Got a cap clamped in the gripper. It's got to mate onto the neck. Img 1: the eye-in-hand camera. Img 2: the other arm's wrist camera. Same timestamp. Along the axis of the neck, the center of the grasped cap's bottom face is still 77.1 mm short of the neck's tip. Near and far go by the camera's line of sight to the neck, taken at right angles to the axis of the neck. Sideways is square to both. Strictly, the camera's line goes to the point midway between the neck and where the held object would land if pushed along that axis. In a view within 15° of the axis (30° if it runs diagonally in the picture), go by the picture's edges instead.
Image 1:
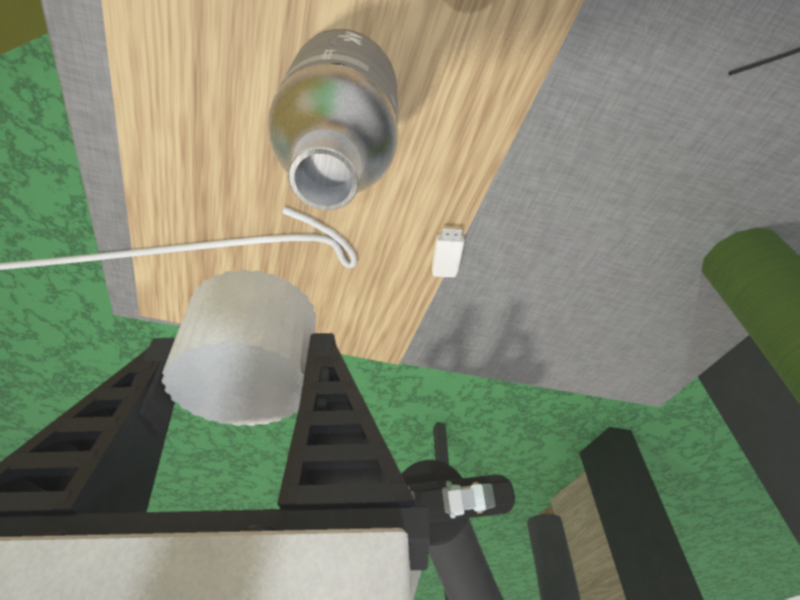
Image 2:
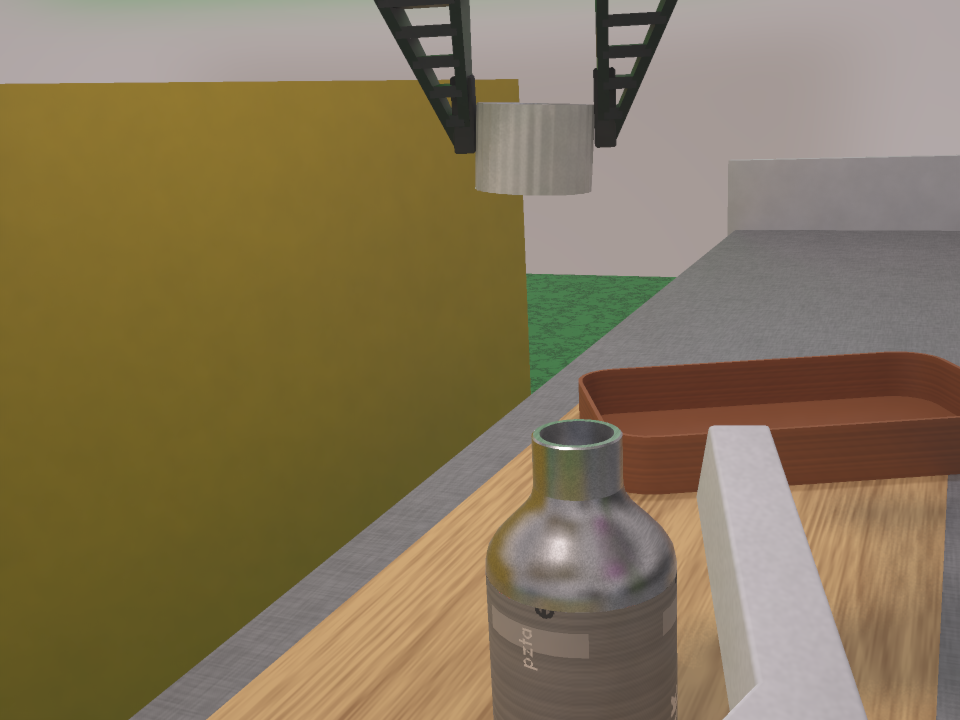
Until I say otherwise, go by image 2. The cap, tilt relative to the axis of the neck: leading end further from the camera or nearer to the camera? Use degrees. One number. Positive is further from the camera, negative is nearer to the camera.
0
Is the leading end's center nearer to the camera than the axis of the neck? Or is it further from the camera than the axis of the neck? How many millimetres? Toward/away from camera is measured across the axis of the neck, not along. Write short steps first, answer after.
Image 2: leading end at (533, 189), neck at (576, 432)
Image 1: leading end at (254, 316), neck at (323, 181)
Let g be the gap along the axis, d the offset away from image 2's camera, and s the offset to the right in image 2
s ≈ -10.9 mm
In image 2 it looks 73.0 mm out along the axis: 0.95 g + 0.33 d + 0.01 s = 73.0
In image 1 it looks 41.8 mm out along the axis: 0.5 g - 0.8 d - 0.32 s = 41.8
Solving: g = 76.9 mm, d = 0.2 mm
=> further, 0.2 mm
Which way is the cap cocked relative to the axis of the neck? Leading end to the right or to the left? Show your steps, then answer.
Leading end at (533, 189)
20 mm back along its center line: (535, 121)
If it were straight, that would be at (530, 121)
The difference has a component of 4.4 px to the right
At about 3.4 px/mm, that's 4.4 / 3.4 = 1.3 mm
Its rear end leans asin(1.3 / 20) = 4° that way, so its leading end points to the left
=> left
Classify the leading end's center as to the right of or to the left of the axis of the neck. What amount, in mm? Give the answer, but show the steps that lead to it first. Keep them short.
Leading end at (533, 189), neck at (576, 432)
Gap along the axis ≈ 77.1 mm
Pushed straight on, it lands at (542, 433)
Its miss has a component of 34.5 px to the left
Scale that way ≈ 3.15 px/mm
Offset = 34.5 / 3.15 = 11.0 mm
=> left, 11.0 mm
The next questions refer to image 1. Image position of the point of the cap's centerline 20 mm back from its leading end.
(242, 372)
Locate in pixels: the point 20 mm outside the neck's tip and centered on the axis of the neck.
(317, 207)
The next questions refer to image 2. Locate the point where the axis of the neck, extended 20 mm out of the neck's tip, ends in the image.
(575, 372)
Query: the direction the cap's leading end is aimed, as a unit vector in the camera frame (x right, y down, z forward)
[-0.02, 0.97, 0.26]
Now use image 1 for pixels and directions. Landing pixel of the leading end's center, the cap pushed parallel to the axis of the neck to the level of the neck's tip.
(297, 181)
